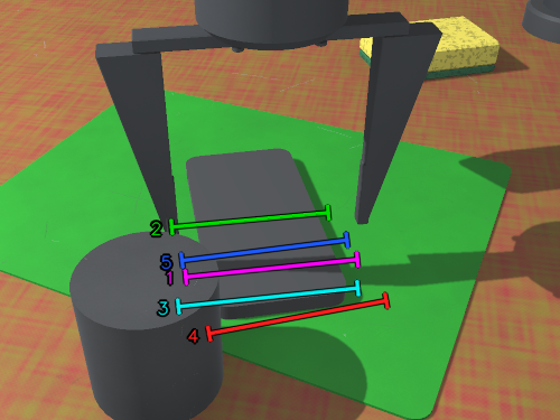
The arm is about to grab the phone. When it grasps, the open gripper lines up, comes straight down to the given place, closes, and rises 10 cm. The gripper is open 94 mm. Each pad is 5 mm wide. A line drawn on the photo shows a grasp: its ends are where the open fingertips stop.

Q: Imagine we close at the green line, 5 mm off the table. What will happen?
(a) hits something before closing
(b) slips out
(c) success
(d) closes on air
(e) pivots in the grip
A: c
